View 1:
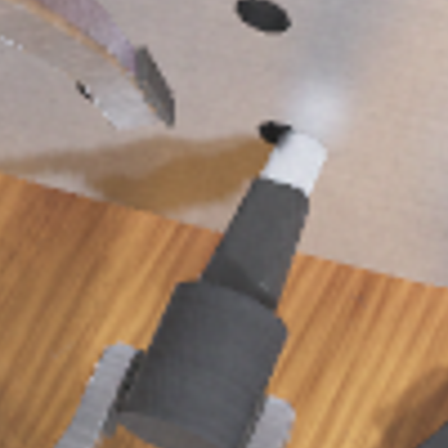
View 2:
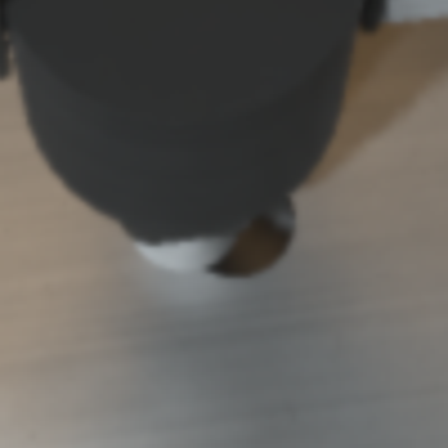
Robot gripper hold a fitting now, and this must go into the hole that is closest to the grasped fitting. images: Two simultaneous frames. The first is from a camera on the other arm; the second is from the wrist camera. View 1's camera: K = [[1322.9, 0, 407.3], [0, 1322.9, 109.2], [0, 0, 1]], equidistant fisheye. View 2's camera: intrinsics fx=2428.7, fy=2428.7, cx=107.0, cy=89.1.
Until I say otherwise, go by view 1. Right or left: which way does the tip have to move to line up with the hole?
left
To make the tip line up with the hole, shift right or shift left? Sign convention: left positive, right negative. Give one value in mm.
4.6
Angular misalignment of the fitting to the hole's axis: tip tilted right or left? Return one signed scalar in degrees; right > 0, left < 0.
3
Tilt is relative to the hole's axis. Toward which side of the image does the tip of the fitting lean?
Right
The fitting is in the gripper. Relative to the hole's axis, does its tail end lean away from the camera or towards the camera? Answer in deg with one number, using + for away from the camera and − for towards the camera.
1
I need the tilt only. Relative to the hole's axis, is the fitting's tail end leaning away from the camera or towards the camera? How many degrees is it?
away, 1 deg
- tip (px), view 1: (302, 145)
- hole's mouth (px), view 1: (282, 136)
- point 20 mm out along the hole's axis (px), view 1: (250, 220)
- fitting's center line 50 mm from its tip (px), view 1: (209, 364)
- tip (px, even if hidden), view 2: (184, 215)
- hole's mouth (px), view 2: (236, 220)
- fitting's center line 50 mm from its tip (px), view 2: (182, 27)
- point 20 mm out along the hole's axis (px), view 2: (228, 159)
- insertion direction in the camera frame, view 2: [0.08, 0.29, 0.95]
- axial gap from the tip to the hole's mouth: 0.4 mm
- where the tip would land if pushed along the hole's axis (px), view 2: (184, 216)
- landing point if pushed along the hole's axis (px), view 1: (303, 144)
